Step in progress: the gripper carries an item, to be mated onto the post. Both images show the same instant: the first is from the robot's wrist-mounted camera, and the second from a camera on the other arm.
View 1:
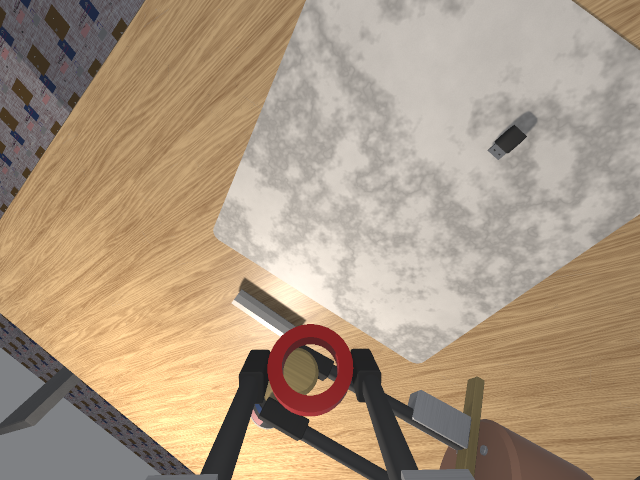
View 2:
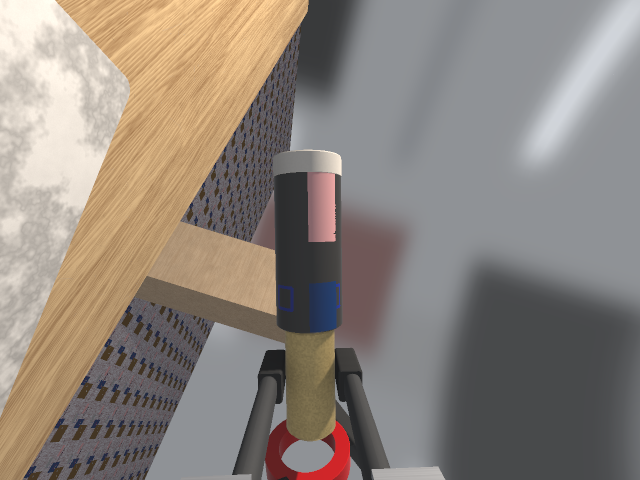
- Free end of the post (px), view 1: (296, 370)
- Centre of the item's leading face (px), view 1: (310, 370)
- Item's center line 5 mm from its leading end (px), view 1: (310, 367)
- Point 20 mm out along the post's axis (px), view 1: (303, 360)
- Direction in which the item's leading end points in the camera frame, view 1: [-0.02, 0.62, 0.78]
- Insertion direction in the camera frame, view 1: [-0.23, 0.56, 0.80]
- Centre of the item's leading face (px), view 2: (307, 445)
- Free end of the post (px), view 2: (311, 427)
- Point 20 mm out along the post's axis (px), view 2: (311, 467)
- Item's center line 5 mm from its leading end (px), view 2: (307, 453)
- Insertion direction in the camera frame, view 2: [-0.01, -1.00, -0.04]
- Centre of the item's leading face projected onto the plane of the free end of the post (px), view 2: (307, 436)
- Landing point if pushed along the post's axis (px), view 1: (308, 373)
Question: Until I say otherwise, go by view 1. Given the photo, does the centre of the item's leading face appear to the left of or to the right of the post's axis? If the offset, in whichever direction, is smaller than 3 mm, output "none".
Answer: Right
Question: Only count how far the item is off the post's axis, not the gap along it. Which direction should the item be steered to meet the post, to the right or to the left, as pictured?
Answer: It should be steered to the left.
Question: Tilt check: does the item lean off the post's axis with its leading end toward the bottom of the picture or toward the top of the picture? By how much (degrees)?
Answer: 4 degrees down
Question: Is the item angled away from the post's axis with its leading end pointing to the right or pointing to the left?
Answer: Right
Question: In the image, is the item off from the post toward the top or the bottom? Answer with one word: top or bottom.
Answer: bottom
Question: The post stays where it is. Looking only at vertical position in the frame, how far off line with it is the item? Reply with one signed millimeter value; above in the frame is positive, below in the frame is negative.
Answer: -0.9 mm
